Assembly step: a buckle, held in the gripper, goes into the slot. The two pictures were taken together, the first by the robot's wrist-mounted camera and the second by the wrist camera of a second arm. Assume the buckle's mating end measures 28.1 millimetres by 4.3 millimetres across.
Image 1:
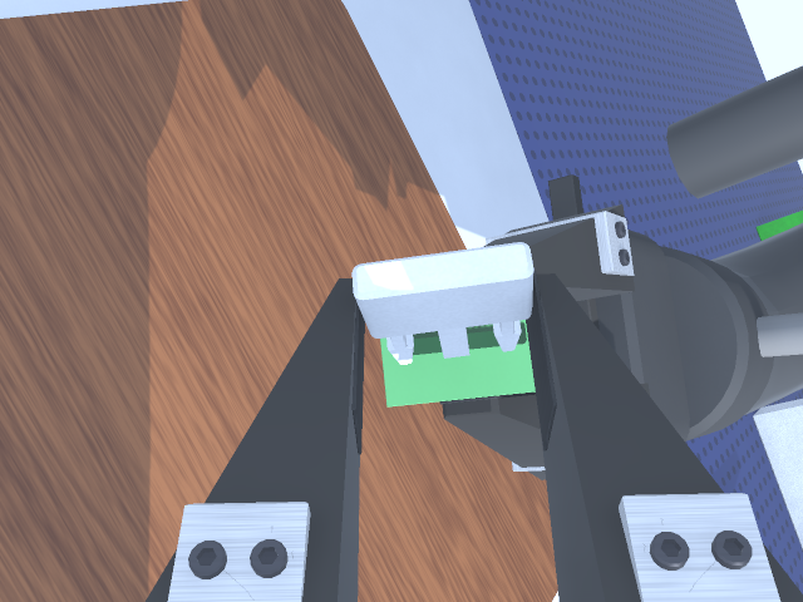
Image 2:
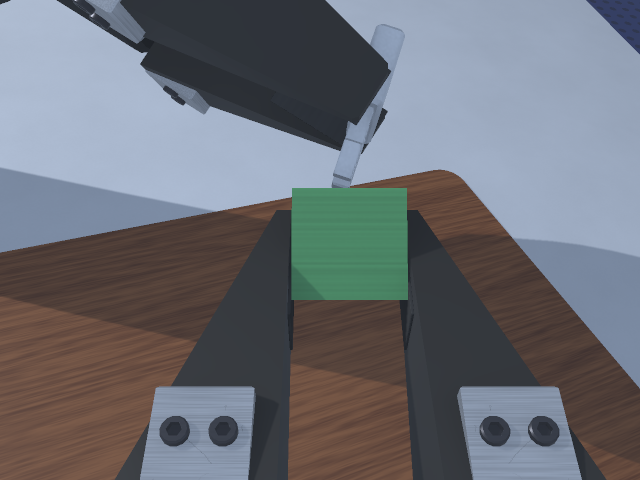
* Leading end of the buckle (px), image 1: (455, 348)
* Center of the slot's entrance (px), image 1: (461, 338)
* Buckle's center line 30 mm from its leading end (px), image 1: (444, 288)
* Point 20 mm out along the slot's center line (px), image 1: (467, 330)
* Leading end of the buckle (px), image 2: (339, 188)
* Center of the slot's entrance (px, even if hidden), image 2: (348, 200)
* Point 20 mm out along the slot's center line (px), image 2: (348, 121)
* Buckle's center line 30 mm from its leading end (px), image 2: (375, 81)
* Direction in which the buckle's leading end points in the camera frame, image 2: [-0.32, 0.94, -0.16]
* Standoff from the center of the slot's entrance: 3.1 mm
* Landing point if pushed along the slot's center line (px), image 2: (339, 201)
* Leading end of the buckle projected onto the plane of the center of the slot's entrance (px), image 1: (455, 349)
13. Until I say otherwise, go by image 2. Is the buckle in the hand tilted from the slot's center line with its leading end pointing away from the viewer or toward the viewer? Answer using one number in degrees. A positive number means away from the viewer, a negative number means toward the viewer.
-5.6
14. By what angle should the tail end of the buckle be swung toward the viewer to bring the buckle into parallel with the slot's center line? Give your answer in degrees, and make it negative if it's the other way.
5.6
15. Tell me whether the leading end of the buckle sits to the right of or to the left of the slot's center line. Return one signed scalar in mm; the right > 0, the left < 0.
-2.3
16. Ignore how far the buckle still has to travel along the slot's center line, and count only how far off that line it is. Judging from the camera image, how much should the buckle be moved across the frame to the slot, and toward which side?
2.3 mm toward the right
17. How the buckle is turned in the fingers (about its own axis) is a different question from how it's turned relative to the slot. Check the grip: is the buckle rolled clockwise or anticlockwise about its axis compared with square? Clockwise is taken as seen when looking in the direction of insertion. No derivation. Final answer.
Anticlockwise
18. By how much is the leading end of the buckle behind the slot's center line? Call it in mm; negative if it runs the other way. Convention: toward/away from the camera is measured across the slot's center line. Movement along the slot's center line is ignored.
1.5
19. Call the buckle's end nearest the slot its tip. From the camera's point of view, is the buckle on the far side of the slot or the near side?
The far side
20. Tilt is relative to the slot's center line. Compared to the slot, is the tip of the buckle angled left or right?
Left.
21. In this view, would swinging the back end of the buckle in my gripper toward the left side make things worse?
No
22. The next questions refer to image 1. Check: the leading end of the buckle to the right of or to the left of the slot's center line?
Left
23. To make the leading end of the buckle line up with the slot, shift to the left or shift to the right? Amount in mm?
Right, 1.4 mm
